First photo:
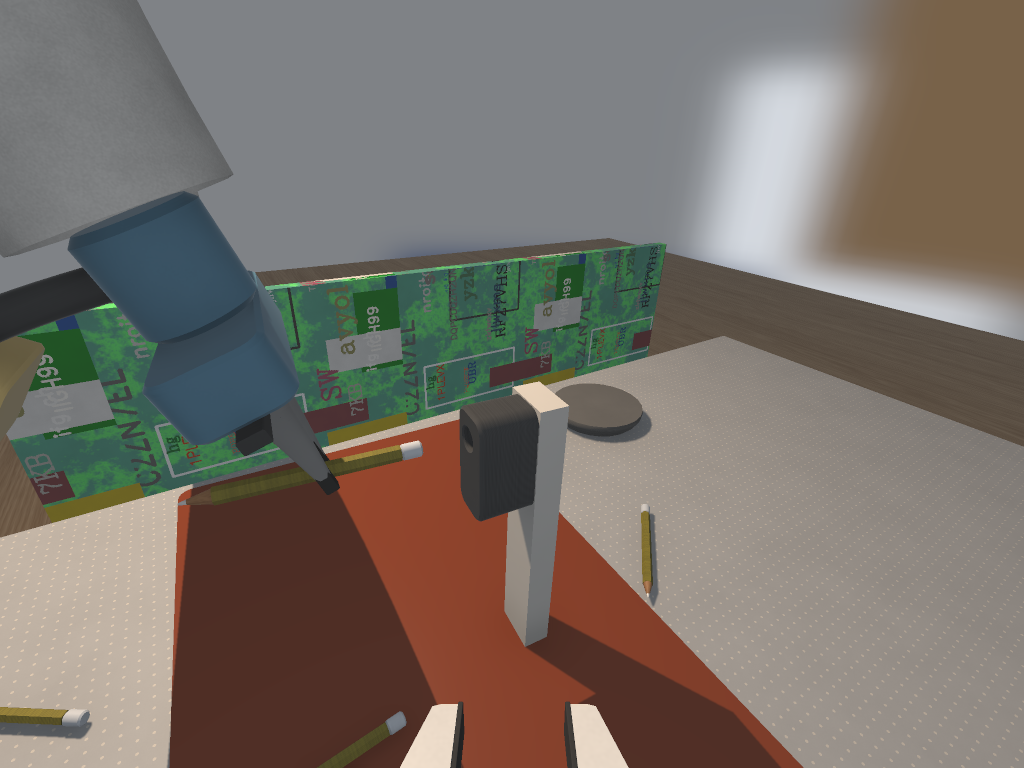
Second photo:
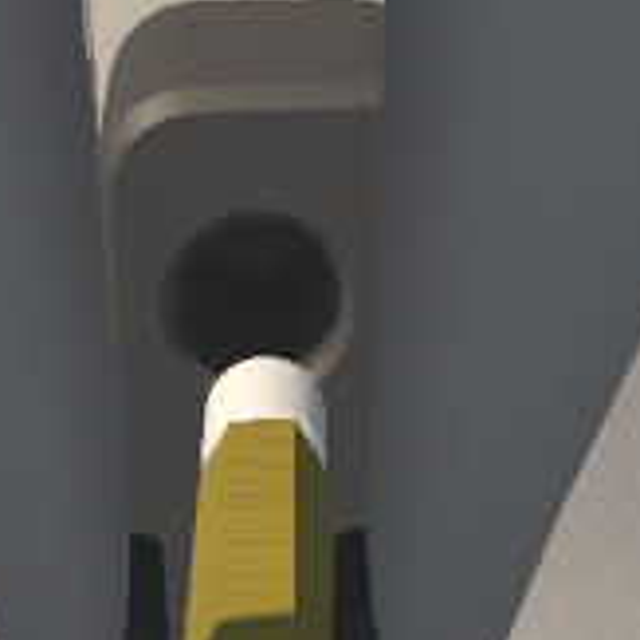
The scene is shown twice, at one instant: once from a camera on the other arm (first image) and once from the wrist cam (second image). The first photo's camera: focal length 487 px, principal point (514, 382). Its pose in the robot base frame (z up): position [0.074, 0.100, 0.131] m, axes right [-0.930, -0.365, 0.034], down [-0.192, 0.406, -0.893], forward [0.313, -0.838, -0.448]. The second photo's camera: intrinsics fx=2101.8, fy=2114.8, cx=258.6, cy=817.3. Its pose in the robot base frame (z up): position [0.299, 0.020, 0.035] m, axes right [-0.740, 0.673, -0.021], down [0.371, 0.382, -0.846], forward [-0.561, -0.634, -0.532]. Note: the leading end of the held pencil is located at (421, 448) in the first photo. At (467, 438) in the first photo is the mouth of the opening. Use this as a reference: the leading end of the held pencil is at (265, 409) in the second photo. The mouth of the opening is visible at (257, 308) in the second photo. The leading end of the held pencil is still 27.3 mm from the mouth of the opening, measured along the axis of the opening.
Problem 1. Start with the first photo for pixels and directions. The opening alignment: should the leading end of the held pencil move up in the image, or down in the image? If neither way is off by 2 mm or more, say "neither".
neither

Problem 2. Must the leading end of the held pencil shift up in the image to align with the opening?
no

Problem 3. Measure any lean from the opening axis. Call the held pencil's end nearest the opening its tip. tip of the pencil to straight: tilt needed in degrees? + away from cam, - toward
+2°

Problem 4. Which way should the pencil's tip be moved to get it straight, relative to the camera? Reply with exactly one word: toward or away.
away

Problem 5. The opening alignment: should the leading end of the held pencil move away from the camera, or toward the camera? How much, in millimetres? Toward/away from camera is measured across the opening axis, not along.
away, 1 mm

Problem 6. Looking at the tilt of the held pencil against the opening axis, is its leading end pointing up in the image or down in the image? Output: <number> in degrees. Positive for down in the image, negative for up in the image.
1
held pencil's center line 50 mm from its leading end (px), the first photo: (325, 470)
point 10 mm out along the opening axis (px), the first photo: (451, 442)
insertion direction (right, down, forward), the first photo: [0.89, -0.18, 0.43]
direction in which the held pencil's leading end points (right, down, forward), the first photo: [0.90, -0.17, 0.39]
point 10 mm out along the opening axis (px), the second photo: (260, 348)
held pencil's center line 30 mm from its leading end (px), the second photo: (259, 591)
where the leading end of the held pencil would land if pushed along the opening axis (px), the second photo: (257, 291)
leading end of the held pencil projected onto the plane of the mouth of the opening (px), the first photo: (467, 436)
